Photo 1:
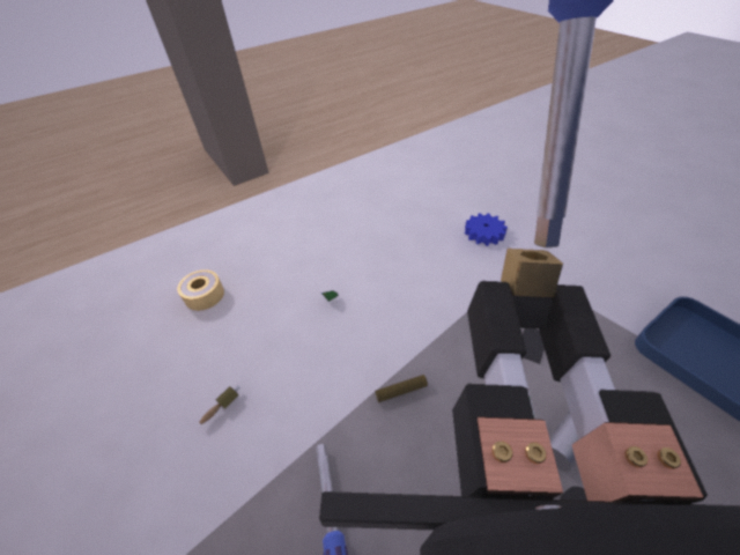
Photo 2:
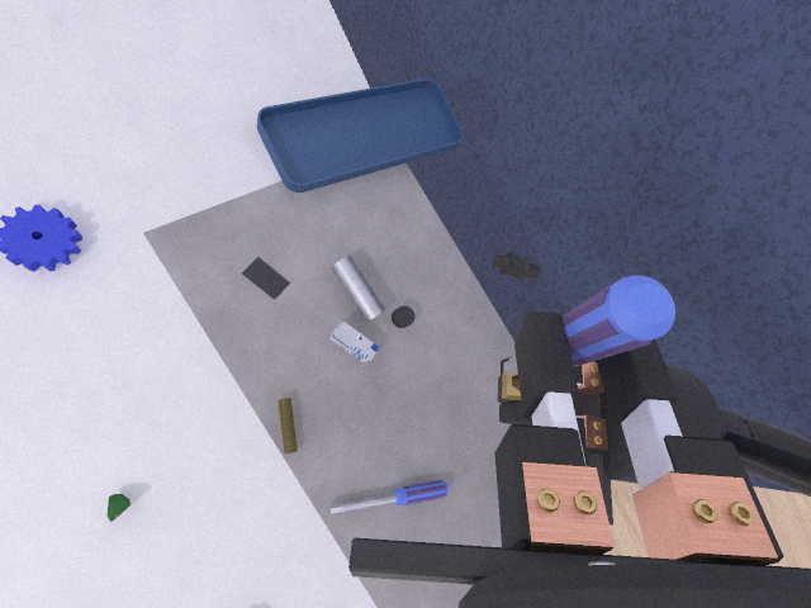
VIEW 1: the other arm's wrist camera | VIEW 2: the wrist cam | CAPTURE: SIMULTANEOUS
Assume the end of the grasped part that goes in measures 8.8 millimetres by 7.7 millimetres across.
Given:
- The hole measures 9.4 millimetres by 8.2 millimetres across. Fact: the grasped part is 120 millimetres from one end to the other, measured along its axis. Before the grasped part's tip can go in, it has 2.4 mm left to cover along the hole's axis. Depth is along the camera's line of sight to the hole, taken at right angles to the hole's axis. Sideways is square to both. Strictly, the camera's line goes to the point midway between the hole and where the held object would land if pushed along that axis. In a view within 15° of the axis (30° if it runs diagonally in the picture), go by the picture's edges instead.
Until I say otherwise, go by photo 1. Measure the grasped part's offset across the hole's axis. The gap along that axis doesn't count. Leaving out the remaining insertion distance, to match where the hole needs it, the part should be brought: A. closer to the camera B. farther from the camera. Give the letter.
A
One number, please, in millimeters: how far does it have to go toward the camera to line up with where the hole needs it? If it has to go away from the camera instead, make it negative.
+7.3 mm
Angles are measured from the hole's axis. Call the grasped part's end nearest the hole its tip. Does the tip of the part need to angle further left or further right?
Further left
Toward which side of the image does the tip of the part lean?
Right
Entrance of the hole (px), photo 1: (534, 255)
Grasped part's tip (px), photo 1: (546, 244)
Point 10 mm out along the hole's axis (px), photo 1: (541, 225)
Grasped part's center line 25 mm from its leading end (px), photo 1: (557, 167)
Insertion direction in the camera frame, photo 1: [-0.06, 0.91, 0.41]
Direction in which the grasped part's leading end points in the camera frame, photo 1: [0.06, 0.90, 0.44]
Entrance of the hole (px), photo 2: (520, 381)
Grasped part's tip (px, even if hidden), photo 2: (510, 368)
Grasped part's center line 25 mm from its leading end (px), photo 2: (525, 361)
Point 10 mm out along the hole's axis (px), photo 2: (525, 377)
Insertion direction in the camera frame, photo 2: [-0.02, 0.38, 0.93]
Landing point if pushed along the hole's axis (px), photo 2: (509, 369)
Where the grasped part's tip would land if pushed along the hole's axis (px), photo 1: (545, 251)
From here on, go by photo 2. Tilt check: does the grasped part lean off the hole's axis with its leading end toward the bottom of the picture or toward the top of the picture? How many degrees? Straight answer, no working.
Up, 7°
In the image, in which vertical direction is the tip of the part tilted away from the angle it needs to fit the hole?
Up
